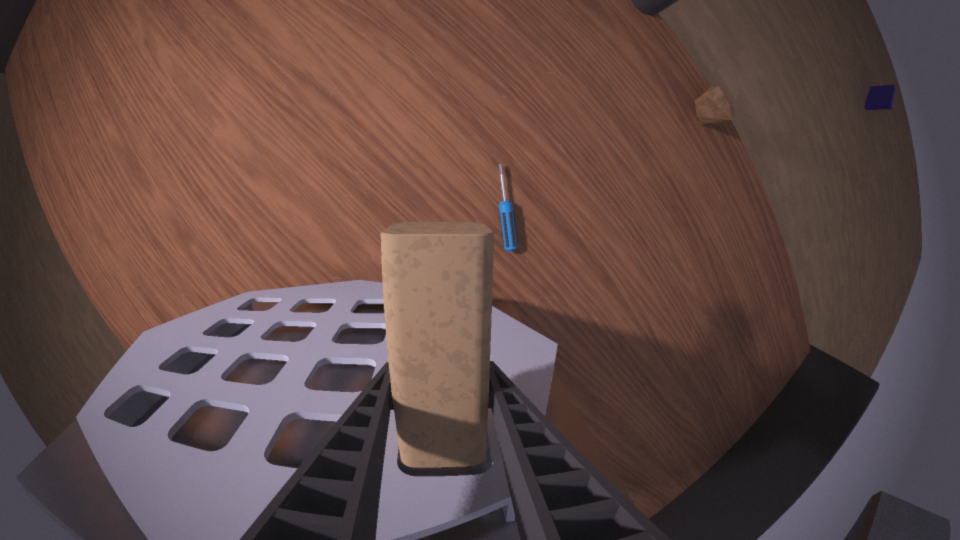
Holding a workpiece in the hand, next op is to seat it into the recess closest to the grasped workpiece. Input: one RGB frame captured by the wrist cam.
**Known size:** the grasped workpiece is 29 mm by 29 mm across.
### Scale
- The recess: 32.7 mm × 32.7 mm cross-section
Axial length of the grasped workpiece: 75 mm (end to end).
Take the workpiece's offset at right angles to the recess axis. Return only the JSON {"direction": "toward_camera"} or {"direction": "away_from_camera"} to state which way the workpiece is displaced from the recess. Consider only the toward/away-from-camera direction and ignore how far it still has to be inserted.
{"direction": "away_from_camera"}

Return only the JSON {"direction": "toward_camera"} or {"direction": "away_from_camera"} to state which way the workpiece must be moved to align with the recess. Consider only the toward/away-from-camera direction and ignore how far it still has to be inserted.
{"direction": "toward_camera"}

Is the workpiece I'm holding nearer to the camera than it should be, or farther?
It's farther than it should be.
